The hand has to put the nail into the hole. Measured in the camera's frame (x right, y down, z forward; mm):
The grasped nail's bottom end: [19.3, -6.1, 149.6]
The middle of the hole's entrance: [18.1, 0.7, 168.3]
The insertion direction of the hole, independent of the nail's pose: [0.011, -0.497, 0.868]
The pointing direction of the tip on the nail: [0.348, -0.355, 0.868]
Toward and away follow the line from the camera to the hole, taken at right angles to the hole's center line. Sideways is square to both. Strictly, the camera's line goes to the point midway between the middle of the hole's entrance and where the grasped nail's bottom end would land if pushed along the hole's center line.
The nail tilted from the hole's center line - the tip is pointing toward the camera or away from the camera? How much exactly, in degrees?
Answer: away, 12°

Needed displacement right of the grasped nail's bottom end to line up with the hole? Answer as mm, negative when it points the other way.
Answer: -4.6

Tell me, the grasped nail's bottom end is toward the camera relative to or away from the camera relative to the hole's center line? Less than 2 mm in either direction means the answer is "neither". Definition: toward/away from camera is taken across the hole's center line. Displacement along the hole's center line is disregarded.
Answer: toward

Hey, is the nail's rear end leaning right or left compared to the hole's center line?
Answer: left
